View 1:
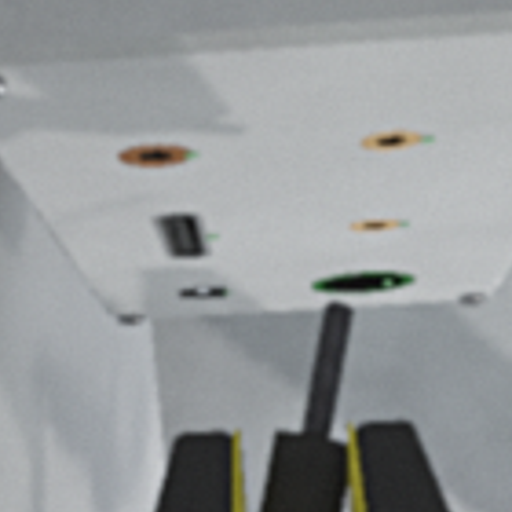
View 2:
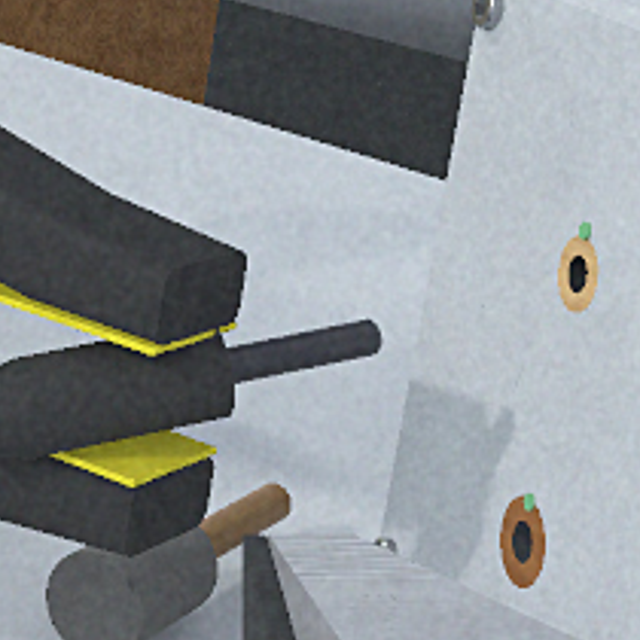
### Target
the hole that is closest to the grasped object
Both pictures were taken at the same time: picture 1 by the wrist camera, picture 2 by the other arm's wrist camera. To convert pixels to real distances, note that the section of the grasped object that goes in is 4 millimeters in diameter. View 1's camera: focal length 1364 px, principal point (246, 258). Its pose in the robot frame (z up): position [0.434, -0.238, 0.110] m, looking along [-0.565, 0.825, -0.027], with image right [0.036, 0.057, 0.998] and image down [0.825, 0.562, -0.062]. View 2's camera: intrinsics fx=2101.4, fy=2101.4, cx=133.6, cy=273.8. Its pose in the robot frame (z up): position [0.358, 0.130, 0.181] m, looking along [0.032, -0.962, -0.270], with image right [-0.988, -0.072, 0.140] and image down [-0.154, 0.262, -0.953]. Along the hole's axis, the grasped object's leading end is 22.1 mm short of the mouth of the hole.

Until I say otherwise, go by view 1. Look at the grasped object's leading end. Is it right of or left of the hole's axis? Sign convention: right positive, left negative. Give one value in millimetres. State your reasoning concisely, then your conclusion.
Tip at (340, 303), hole at (391, 140)
Gap along the axis ≈ 22.1 mm
Pushed straight in, it lands at (328, 142)
Its miss has a component of 62.3 px left
Scale that way ≈ 7.47 px/mm
Offset = 62.3 / 7.47 = 8.3 mm
=> -8.3
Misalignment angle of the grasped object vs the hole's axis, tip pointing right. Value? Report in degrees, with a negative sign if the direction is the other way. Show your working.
Tip at (340, 303)
20 mm back along its center line: (311, 454)
If it were straight, that would be at (351, 457)
The difference has a component of 39.1 px left
At about 7.88 px/mm, that's 39.1 / 7.88 = 5.0 mm
Its tail end leans asin(5.0 / 20) = 14° that way, so its tip points right
=> 14
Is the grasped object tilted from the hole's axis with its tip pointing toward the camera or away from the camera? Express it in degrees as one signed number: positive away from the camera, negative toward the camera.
2
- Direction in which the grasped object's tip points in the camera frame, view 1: [0.20, -0.95, 0.23]
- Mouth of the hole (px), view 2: (577, 274)
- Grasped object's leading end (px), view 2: (377, 335)
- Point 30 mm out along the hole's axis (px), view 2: (325, 259)
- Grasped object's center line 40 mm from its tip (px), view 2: (16, 409)
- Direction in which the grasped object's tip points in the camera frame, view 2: [0.96, -0.18, 0.22]
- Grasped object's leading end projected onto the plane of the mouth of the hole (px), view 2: (559, 344)
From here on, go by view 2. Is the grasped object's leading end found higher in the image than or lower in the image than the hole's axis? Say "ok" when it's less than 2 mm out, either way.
Lower
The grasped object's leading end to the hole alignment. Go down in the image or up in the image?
Up
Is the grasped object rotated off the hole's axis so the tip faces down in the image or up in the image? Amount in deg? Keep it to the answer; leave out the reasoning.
Up, 14 degrees
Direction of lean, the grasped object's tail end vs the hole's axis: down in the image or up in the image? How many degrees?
Down, 14 degrees
